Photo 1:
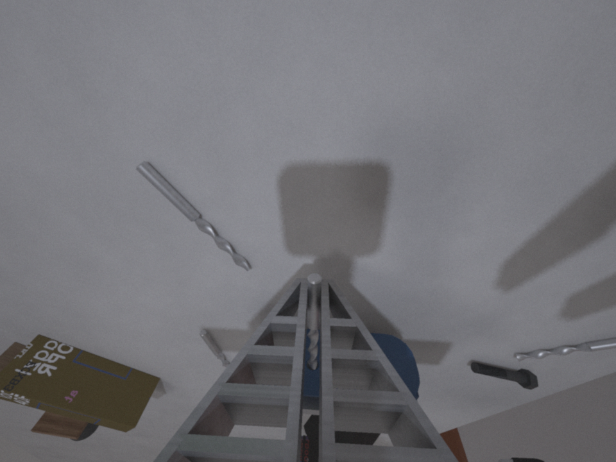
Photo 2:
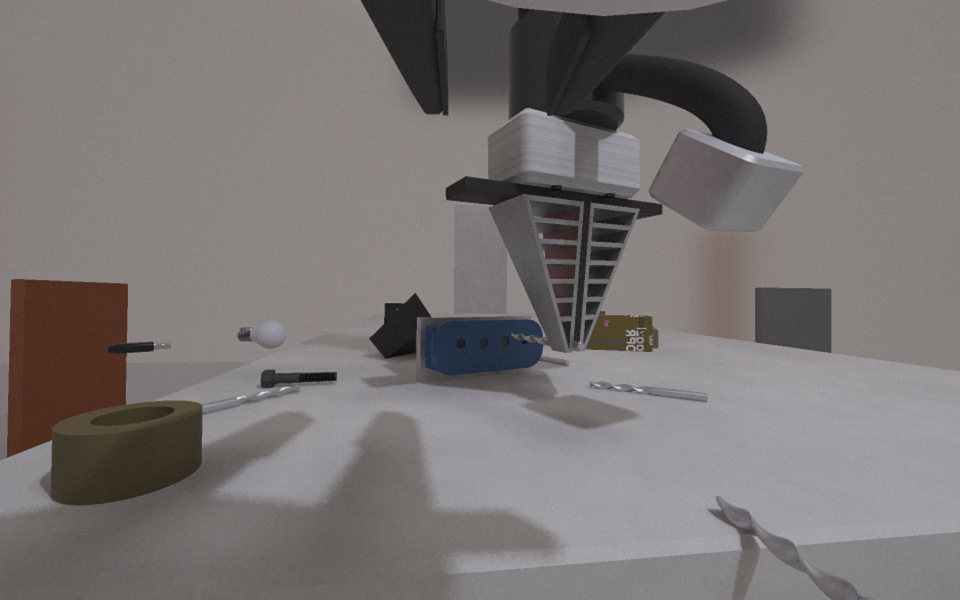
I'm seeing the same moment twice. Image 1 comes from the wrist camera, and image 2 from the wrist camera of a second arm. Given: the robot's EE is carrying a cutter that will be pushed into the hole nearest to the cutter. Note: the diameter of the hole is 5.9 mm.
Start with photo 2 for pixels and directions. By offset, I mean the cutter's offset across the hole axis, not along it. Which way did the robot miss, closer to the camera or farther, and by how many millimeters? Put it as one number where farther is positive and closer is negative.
-0.9 mm

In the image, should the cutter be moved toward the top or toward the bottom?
Bottom

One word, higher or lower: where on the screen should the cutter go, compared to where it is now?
lower
